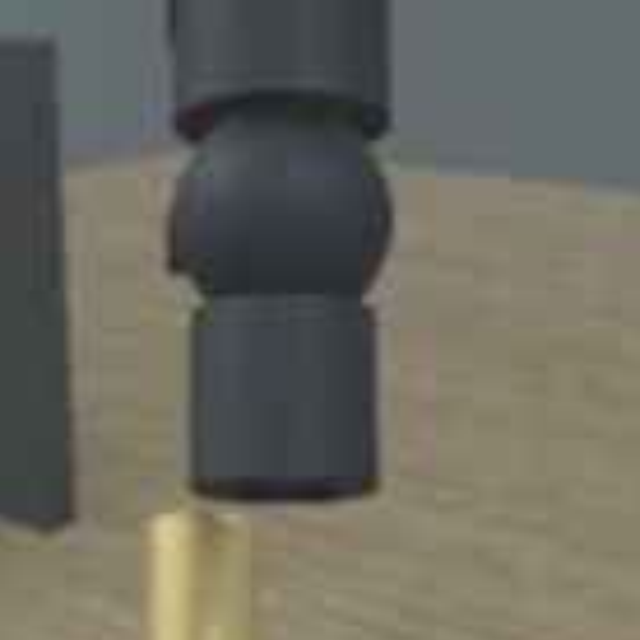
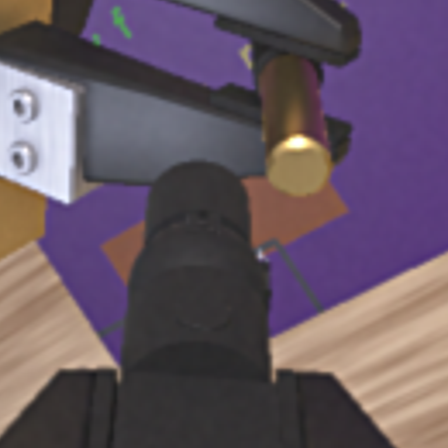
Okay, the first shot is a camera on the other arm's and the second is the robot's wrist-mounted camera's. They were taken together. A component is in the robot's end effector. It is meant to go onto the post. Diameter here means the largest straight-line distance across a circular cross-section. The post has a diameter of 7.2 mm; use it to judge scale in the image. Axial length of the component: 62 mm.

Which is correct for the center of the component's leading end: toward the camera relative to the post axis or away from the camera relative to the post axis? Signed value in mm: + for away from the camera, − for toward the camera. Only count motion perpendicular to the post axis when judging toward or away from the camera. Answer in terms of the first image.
-10.7

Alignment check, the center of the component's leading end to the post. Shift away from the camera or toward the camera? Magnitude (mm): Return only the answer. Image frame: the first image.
away, 10.7 mm
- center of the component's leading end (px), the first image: (283, 494)
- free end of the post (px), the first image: (201, 517)
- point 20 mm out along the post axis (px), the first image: (202, 218)
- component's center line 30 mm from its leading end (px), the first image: (281, 18)
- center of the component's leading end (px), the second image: (198, 205)
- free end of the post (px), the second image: (299, 170)
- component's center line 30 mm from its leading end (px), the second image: (195, 374)
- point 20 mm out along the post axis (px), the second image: (312, 271)
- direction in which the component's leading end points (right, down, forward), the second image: [0.00, -0.35, 0.94]
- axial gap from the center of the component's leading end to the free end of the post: 0.2 mm
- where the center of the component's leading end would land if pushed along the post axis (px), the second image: (198, 204)
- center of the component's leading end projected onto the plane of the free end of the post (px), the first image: (283, 496)

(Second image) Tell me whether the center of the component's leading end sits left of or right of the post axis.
left

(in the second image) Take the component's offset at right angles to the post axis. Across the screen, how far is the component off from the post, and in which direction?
11.3 mm to the left
